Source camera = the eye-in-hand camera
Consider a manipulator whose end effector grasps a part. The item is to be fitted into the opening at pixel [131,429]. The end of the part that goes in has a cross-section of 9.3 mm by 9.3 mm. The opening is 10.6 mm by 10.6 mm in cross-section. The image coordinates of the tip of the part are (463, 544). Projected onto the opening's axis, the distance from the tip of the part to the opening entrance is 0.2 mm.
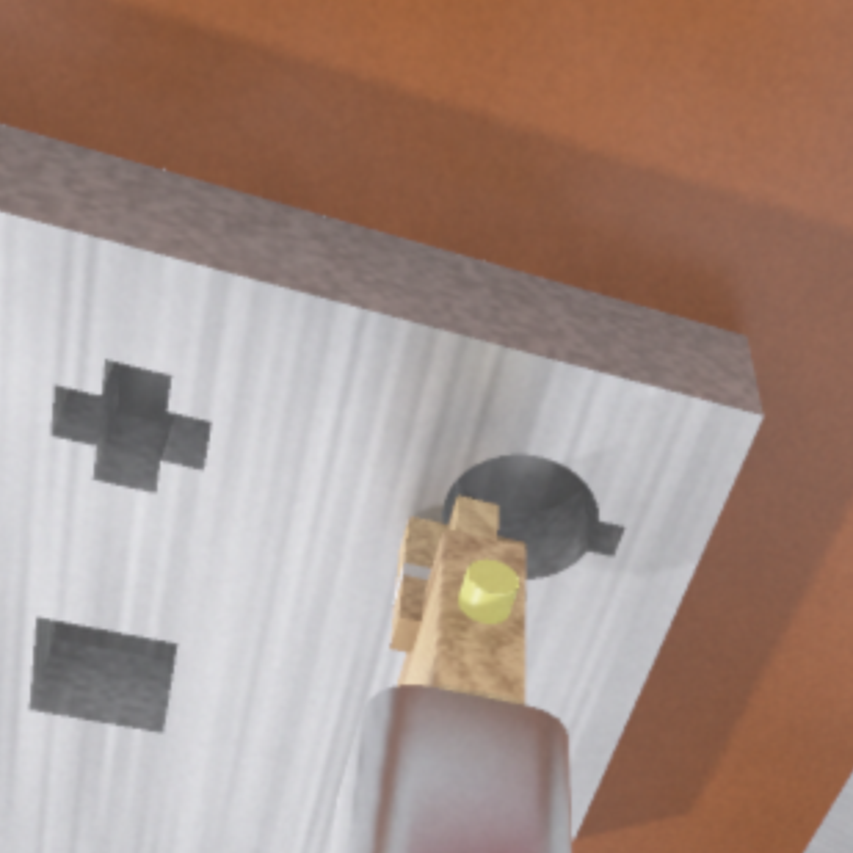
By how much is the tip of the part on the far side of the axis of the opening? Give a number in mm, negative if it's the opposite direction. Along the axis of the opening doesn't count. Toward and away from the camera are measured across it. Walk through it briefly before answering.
Tip at (463, 544), opening at (131, 429)
Gap along the axis ≈ 0.2 mm
Pushed straight in, it lands at (463, 542)
Its miss has a component of 43.3 px away from the camera
Scale that way ≈ 10.66 px/mm
Offset = 43.3 / 10.66 = 4.1 mm
Answer: +4.1
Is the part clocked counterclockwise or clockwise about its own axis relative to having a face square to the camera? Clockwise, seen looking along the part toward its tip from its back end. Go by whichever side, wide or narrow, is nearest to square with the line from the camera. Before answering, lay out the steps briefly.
Across its tip, its midline runs from (407, 531) to (518, 556)
Square to the camera, that would run from (405, 540) to (520, 547)
So it's rolled about 11° clockwise
Answer: clockwise
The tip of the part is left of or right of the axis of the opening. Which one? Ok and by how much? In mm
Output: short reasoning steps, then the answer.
Tip at (463, 544), opening at (131, 429)
Gap along the axis ≈ 0.2 mm
Pushed straight in, it lands at (463, 542)
Its miss has a component of 346.5 px right
Scale that way ≈ 13.86 px/mm
Offset = 346.5 / 13.86 = 25.0 mm
Answer: right, 25.0 mm
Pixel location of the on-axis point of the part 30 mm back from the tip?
(448, 833)
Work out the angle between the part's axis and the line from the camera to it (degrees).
38°
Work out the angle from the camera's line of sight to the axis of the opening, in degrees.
36°
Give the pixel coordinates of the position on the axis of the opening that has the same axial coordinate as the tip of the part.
(131, 430)
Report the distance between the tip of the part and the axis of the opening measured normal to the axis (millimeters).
25.3 mm
